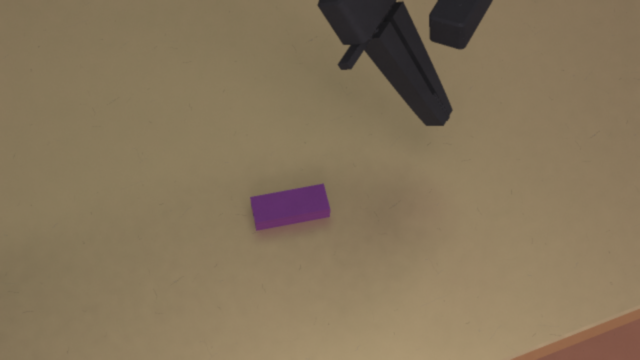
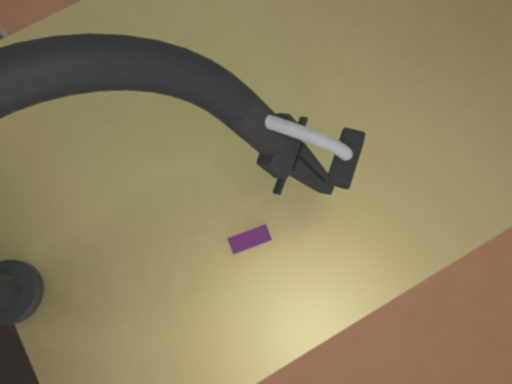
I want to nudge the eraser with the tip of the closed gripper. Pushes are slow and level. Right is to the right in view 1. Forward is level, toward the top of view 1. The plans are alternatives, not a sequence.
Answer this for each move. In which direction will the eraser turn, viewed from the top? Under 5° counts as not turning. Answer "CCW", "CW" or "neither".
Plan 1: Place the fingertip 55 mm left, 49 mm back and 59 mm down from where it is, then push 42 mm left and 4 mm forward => neither
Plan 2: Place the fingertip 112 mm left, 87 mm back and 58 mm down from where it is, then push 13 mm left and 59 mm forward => CW
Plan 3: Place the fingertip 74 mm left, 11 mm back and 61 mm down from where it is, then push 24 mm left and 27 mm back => CW
